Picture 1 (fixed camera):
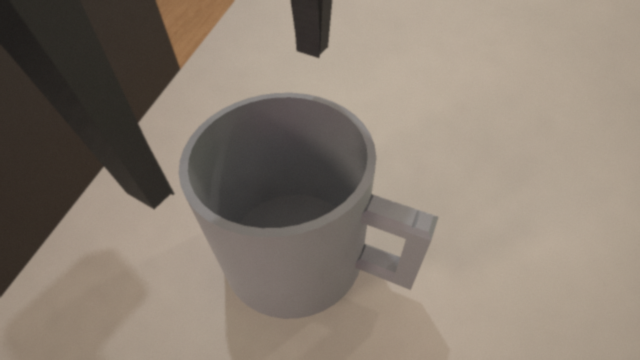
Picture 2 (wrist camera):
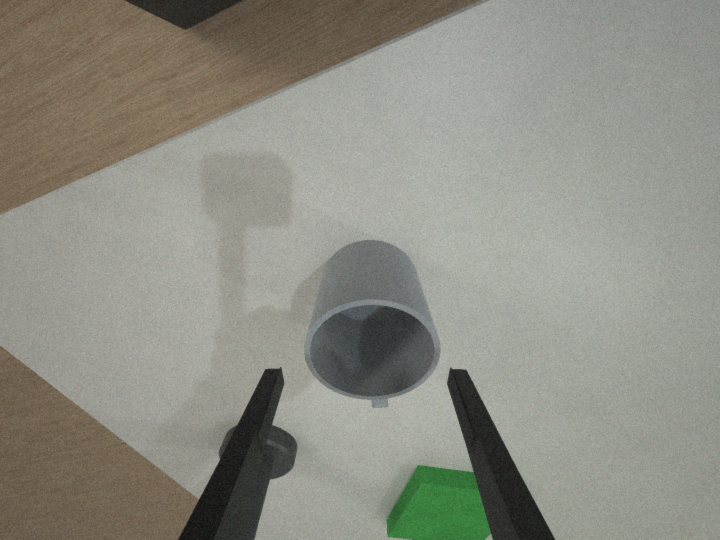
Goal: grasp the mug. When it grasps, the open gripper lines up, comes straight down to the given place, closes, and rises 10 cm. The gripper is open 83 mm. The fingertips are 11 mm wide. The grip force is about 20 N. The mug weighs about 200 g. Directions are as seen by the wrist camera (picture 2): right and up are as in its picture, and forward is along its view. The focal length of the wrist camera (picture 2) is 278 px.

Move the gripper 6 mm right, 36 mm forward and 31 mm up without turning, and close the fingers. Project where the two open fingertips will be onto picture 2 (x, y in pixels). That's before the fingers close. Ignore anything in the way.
[307, 305] and [439, 305]

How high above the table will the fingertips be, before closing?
55 mm

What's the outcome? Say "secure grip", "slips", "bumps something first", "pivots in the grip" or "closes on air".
secure grip

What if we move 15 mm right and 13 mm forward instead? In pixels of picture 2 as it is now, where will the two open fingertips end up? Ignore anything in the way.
[317, 366] and [468, 366]

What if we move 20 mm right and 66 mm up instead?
[322, 245] and [487, 244]
